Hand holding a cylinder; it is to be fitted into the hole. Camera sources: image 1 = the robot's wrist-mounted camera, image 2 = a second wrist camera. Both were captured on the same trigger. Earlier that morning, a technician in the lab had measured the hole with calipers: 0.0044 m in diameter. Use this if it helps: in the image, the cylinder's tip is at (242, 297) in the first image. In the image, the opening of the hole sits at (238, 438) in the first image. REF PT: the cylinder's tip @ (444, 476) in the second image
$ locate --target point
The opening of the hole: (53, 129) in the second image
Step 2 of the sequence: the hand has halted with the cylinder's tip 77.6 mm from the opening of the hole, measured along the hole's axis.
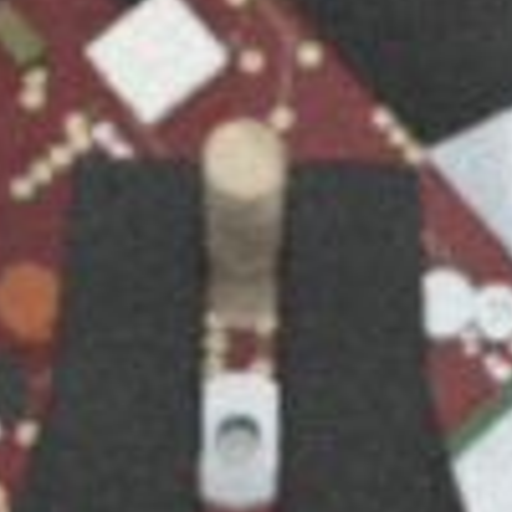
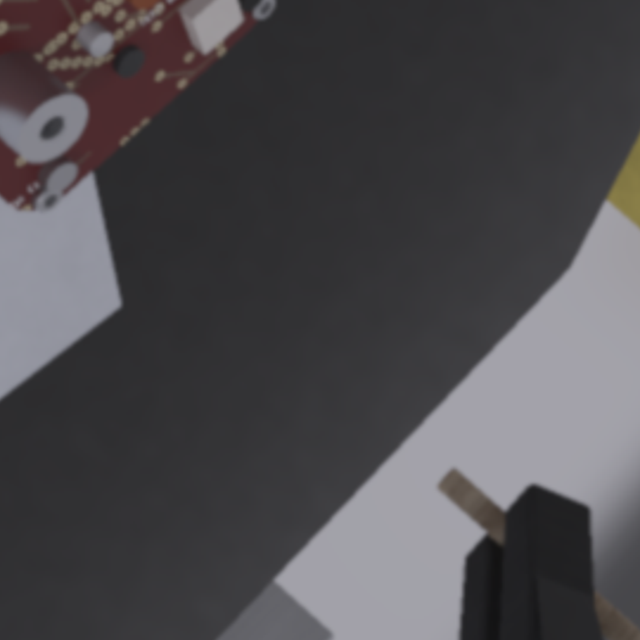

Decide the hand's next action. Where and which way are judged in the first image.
It's lined up and straight, so guide it straight in.
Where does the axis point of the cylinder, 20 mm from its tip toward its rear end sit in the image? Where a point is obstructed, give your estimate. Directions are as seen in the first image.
(243, 234)
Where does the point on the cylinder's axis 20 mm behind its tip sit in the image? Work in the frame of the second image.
(548, 568)
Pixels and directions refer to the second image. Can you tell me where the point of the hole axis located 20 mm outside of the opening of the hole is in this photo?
(153, 217)
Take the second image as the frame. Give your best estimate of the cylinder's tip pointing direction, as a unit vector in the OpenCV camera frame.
[-0.75, -0.66, 0.03]
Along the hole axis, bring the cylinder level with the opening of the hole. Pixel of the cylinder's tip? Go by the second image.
(53, 130)
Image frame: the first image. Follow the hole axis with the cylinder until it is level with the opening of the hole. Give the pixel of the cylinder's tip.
(239, 438)
